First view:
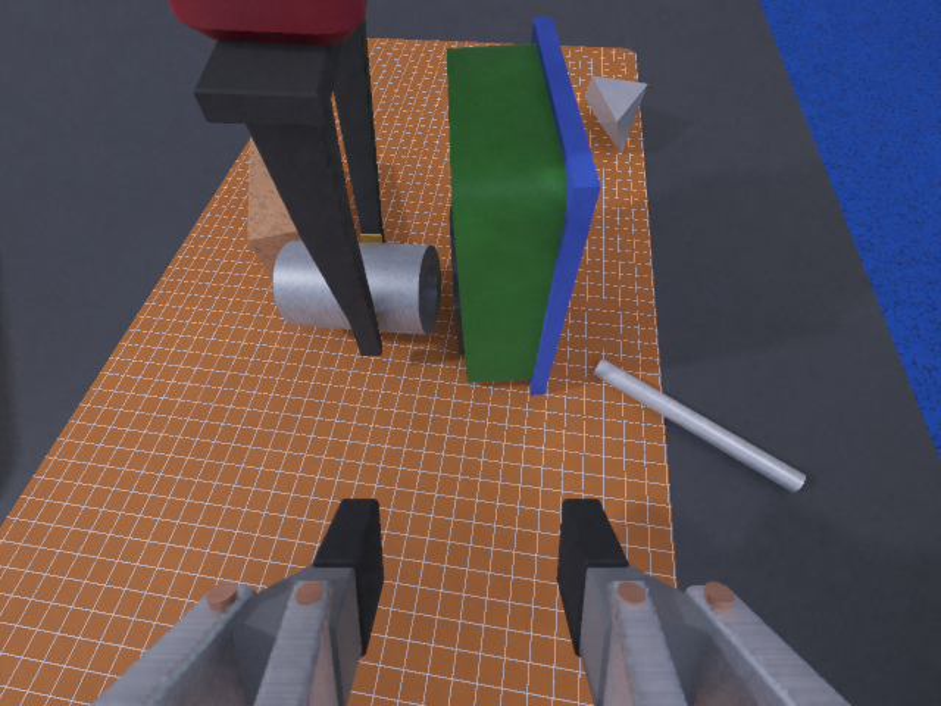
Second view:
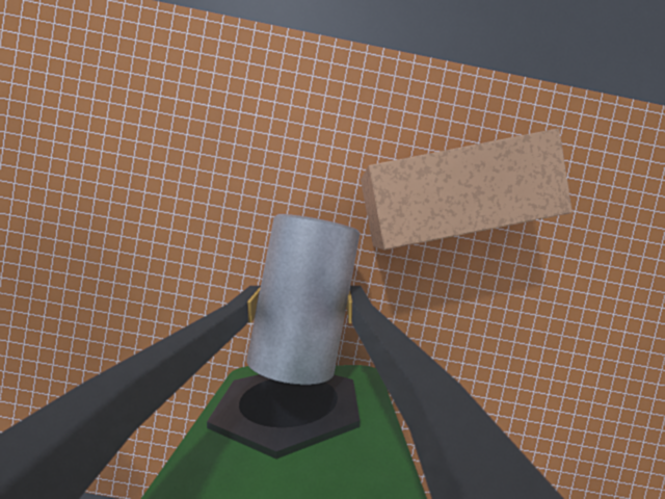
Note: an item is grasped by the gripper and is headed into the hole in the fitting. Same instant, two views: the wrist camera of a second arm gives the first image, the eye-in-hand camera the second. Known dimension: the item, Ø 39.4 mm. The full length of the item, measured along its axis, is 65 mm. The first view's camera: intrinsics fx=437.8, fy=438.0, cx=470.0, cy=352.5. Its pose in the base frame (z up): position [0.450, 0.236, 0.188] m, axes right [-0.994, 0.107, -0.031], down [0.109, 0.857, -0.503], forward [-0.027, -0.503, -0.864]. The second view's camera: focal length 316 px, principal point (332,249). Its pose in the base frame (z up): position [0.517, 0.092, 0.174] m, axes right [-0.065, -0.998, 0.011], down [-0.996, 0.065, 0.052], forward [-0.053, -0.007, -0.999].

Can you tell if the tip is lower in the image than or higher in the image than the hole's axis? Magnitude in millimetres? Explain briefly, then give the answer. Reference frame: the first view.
Tip at (430,290), hole at (454,277)
Gap along the axis ≈ 11.3 mm
Pushed straight in, it lands at (456,289)
Its miss has a component of 11.5 px toward the bottom of the picture
Scale that way ≈ 2.32 px/mm
Offset = 11.5 / 2.32 = 5.0 mm
Final answer: Lower, 5.0 mm
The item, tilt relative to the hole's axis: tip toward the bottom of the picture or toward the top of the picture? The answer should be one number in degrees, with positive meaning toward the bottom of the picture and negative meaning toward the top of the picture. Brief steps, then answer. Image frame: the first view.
Tip at (430,290)
50 mm back along its center line: (325,285)
If it were straight, that would be at (318,296)
The difference has a component of 11.3 px toward the top of the picture
At about 2.24 px/mm, that's 11.3 / 2.24 = 5.0 mm
Its tail end leans asin(5.0 / 50) = 6° that way, so its tip points toward the bottom of the picture
Final answer: 6
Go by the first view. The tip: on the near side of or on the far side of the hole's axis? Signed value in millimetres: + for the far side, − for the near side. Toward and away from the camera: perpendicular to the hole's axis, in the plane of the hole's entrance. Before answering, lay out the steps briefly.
The first view: tip at (430,290), hole at (454,277)
The second view: tip at (291,364), hole at (289,397)
Let g be the gap along the axis, d the offset away from the first view's camera, and s the offset downward in the first view
s ≈ 5.0 mm
In the first view it looks 11.1 mm out along the axis: 1.0 g - 0.03 d = 11.1
In the second view it looks 0.9 mm across the axis (right is positive): 0.73 d - 0.68 s = 0.9
Solving: g = 11.3 mm, d = 5.9 mm
Final answer: 5.9
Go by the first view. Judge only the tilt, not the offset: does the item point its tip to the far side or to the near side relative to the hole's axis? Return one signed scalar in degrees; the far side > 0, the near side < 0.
-10
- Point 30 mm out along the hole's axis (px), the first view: (385,281)
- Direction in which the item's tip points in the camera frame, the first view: [0.98, 0.07, -0.16]
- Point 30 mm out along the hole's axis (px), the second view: (288,328)
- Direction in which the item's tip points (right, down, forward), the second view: [-0.19, 0.98, -0.02]
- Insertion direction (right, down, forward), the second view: [0.00, 1.00, 0.05]
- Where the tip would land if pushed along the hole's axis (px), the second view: (291,388)
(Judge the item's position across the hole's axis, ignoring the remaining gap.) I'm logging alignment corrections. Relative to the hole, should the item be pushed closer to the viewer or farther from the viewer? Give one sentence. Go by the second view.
It should be pushed closer to the viewer.
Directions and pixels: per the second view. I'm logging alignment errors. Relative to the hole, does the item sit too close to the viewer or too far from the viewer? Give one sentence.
It sits too far from the viewer.
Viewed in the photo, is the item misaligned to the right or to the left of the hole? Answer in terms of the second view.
Right
